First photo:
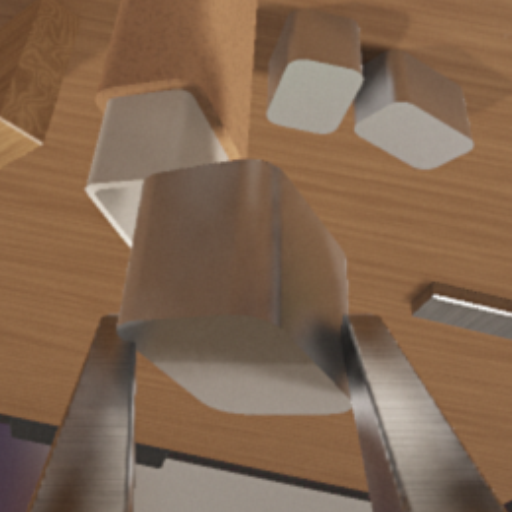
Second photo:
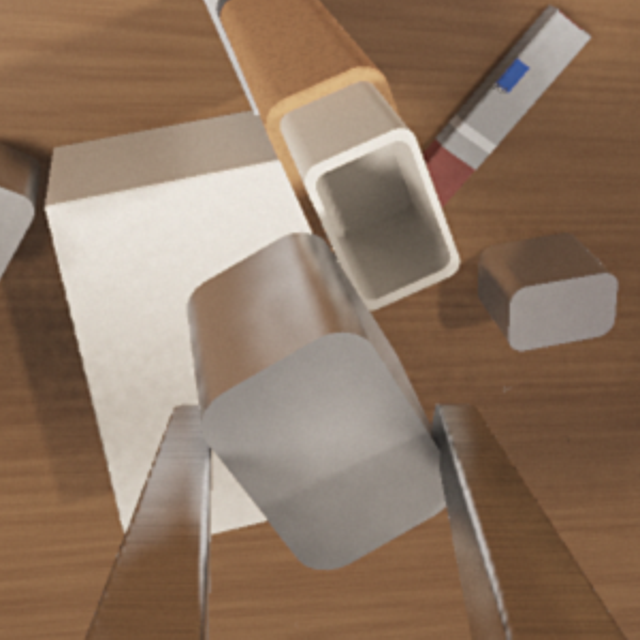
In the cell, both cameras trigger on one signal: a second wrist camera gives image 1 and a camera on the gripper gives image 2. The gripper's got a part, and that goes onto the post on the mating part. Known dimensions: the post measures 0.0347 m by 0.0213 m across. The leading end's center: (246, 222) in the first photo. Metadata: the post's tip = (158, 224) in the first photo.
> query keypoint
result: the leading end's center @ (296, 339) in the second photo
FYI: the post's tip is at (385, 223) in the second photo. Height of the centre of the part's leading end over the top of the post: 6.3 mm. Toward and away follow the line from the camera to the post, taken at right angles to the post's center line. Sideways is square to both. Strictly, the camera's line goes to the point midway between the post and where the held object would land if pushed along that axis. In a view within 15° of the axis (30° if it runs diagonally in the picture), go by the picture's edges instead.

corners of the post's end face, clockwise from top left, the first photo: (80, 185), (175, 177), (231, 261), (144, 264)
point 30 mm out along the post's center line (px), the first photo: (134, 378)
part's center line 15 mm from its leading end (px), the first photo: (241, 304)
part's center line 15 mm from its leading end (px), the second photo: (317, 403)
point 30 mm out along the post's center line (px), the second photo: (452, 337)
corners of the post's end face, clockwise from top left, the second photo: (300, 171), (409, 123), (463, 270), (362, 315)
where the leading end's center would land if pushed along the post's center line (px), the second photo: (289, 315)
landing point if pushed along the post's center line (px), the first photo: (248, 192)
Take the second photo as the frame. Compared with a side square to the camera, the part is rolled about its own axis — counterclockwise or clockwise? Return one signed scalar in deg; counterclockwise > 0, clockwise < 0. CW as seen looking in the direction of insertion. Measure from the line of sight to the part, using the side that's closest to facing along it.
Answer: 13
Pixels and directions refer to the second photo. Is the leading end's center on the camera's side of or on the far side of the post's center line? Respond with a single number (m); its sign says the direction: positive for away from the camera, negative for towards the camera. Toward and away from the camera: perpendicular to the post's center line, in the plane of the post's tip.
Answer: 0.010
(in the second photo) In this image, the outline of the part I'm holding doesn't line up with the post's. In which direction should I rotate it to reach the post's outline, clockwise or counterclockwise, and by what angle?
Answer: Clockwise, 7°.
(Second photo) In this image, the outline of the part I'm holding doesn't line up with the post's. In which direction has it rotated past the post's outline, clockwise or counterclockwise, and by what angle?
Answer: Counterclockwise, 7°.
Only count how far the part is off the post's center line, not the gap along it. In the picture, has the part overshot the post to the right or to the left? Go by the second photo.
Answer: It has overshot to the left.
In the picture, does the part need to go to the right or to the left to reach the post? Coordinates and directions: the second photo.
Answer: It needs to go to the right.
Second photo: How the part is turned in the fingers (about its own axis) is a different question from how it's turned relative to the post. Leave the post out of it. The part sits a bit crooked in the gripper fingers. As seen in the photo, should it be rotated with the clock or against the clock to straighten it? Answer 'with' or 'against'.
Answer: with
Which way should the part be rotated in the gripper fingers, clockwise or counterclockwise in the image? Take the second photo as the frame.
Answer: Clockwise
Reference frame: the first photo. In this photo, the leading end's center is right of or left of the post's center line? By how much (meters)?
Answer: 0.017 m right
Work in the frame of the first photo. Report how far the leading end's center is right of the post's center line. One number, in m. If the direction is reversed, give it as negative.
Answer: 0.017
